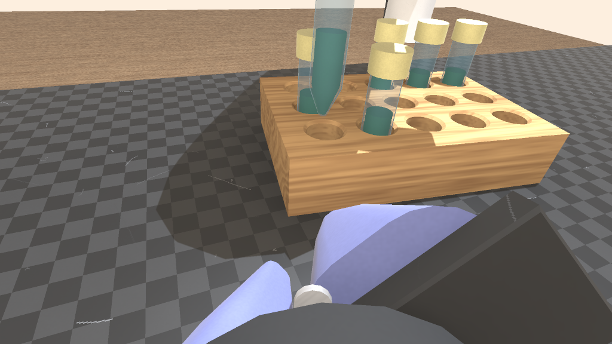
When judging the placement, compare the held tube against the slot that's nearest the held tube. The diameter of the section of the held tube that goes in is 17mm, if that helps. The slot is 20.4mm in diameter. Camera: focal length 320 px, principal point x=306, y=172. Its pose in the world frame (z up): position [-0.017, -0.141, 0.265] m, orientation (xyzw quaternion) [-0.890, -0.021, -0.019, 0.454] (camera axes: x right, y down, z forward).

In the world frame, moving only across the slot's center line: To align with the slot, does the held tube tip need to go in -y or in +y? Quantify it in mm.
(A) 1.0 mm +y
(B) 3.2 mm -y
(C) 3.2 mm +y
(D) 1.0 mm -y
B
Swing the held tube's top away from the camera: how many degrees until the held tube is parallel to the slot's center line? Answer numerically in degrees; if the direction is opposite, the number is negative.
-2
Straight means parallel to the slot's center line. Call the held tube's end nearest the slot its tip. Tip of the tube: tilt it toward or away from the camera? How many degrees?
Away, 2°
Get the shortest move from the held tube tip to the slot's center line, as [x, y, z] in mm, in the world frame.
[2.0, -3.2, 0.0]
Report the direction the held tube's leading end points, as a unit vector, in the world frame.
[-0.02, -0.04, -1.00]
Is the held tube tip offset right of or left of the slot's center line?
Left
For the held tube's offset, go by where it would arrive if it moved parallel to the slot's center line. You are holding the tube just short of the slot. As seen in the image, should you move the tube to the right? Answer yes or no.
Yes
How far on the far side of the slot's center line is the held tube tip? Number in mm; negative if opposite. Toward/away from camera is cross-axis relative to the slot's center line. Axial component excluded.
3.0
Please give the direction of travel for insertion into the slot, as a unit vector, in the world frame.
[0.00, 0.00, -1.00]
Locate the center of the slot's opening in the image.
x=325, y=129
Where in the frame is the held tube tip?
x=322, y=114
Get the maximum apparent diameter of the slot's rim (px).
38
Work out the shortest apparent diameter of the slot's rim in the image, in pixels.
18
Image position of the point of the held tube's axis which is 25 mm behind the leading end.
x=327, y=67
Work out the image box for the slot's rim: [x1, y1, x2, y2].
[306, 120, 343, 138]
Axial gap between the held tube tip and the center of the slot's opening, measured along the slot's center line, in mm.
7.0 mm
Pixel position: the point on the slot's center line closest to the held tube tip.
x=326, y=117
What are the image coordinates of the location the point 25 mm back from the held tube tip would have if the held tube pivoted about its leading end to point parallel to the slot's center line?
x=326, y=68
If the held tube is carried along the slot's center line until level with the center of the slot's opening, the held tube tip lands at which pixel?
x=321, y=126
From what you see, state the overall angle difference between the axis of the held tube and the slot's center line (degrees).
3
